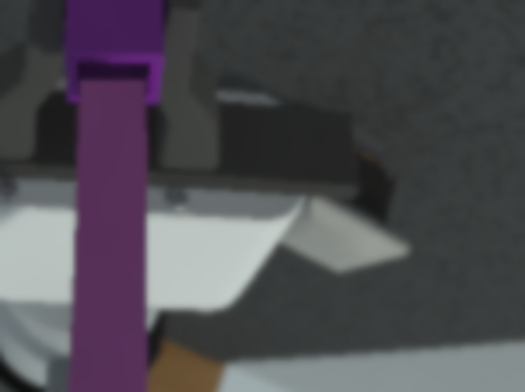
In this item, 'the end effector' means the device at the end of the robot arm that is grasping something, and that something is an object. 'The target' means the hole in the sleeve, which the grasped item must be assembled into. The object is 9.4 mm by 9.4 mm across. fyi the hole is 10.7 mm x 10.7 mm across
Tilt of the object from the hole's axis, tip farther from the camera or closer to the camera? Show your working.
If it were straight, the object would be seen about 61° from end-on
It's seen about 55° from end-on
Its rear end leans 61 - 55 = 6° closer to the camera, so its tip points farther from the camera
Final answer: Farther

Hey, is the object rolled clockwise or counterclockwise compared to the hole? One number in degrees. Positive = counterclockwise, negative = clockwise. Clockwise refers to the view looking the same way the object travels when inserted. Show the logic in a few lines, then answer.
Across its tip, its midline runs from (81, 98) to (144, 99)
Matched to the hole, that would run from (81, 98) to (144, 99)
So it's rolled about 0°
Final answer: 0

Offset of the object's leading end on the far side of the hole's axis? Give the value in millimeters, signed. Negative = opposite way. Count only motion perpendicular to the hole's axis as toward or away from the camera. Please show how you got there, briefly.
Tip at (112, 99), hole at (113, 80)
Gap along the axis ≈ 3.2 mm
Pushed straight in, it lands at (113, 80)
Its miss has a component of 0.1 px farther from the camera
Scale that way ≈ 3.31 px/mm
Offset = 0.1 / 3.31 = 0.0 mm
Final answer: 0.0

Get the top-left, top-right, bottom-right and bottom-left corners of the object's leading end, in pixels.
(80, 79), (145, 81), (143, 117), (82, 116)

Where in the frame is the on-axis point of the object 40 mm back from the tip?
(108, 356)

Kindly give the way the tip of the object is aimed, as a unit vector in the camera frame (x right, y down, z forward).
[0.01, -0.92, 0.40]
